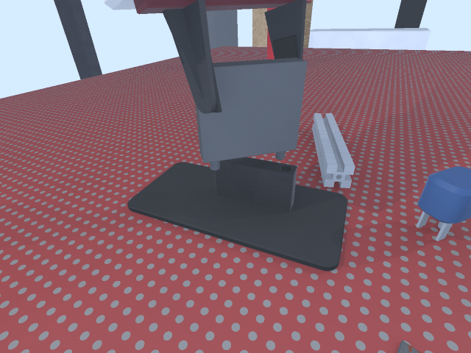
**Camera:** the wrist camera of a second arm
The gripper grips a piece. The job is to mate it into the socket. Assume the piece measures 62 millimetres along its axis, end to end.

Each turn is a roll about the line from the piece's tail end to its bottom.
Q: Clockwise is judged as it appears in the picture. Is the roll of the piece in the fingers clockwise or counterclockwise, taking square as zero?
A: Clockwise
